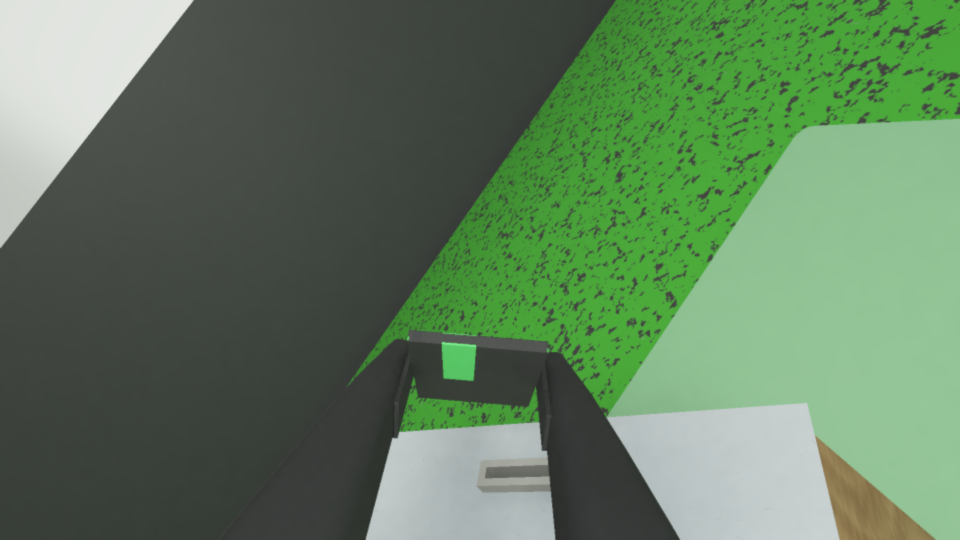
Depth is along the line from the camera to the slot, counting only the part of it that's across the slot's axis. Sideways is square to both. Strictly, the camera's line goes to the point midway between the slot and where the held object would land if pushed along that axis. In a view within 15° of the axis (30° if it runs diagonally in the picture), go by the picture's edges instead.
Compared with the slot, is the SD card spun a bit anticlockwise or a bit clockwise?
anticlockwise
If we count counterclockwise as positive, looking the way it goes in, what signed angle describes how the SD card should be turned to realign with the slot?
-3°
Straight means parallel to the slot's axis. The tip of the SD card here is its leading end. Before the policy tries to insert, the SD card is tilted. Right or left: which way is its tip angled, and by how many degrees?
Left, 12 degrees
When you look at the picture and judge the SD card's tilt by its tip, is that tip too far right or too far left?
The tip is too far left.
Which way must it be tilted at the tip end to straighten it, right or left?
right
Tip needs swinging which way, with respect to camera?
Toward the camera.
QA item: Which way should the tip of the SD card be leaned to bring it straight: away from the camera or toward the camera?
The tip should be leaned 29° toward the camera.
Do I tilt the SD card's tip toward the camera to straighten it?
Yes.
